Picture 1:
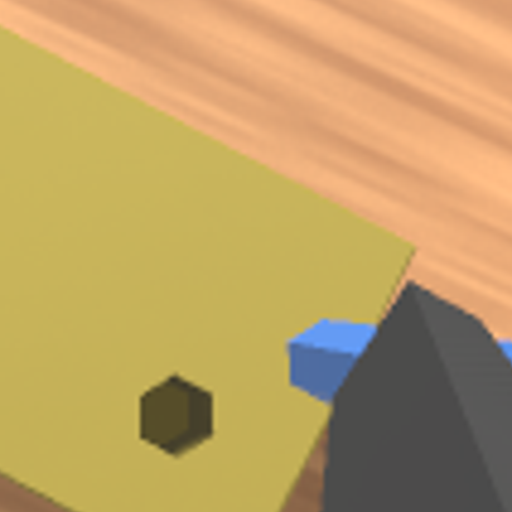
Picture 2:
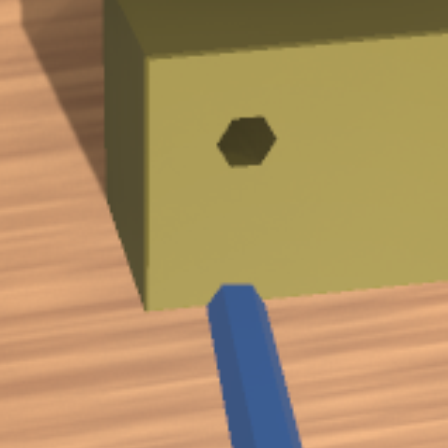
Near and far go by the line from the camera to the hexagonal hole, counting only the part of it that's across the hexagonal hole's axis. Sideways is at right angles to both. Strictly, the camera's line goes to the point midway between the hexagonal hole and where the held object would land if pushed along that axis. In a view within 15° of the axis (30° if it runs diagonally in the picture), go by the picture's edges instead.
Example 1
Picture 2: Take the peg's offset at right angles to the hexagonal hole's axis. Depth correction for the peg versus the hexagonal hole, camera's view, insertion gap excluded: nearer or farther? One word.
nearer
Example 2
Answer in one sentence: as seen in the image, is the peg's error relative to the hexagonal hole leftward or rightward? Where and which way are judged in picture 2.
Its error is leftward.
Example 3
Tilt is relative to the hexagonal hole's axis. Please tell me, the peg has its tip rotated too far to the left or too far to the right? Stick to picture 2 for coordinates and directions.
Too far to the right.
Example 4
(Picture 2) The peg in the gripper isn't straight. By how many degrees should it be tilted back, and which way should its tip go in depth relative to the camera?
4°, tip toward the camera
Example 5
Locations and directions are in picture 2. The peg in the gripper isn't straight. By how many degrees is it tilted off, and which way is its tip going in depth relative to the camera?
4°, tip away from the camera
